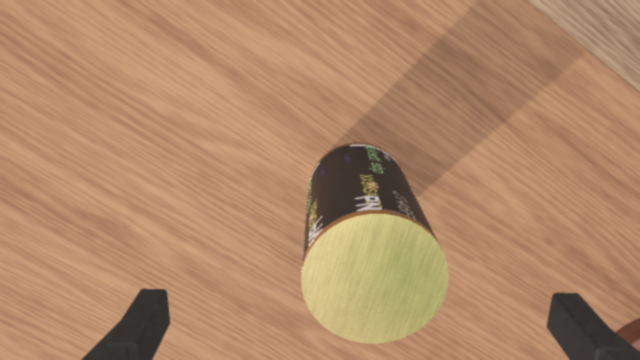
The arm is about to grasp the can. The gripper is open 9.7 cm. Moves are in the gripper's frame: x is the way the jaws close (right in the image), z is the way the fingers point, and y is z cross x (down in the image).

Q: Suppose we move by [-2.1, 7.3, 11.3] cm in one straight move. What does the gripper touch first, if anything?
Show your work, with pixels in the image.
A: Path of the gripper's tip: [358, 308] to [298, 305]
Height above the table: 20.8 cm to 9.5 cm
After 10.4 cm, a finger hits the can at [427, 298].
Answer: The can
